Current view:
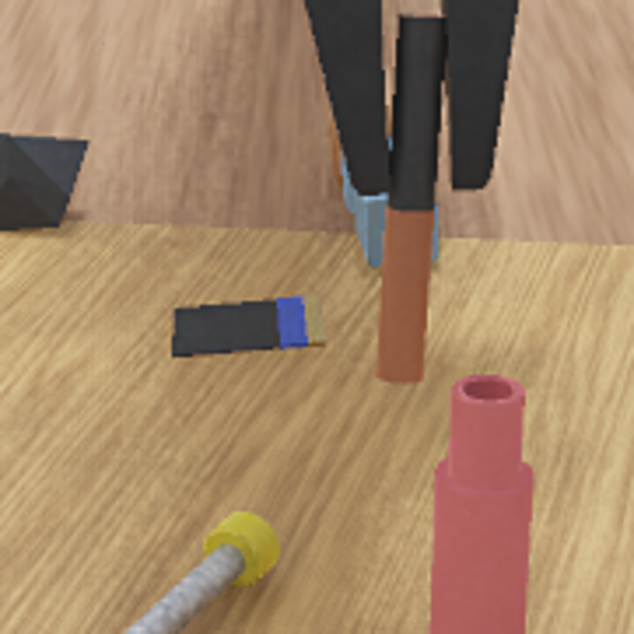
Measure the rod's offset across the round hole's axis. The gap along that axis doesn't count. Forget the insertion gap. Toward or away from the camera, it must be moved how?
Away from the camera
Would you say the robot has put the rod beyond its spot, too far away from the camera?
No
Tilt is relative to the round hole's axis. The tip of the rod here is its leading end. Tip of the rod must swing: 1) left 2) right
2
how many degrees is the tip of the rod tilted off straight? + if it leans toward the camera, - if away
+10°
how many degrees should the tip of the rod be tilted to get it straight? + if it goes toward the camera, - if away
-10°
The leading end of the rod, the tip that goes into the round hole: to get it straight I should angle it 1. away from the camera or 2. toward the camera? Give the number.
1
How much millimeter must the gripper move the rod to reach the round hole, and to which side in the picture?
13.0 mm to the right
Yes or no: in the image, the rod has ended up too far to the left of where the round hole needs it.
Yes
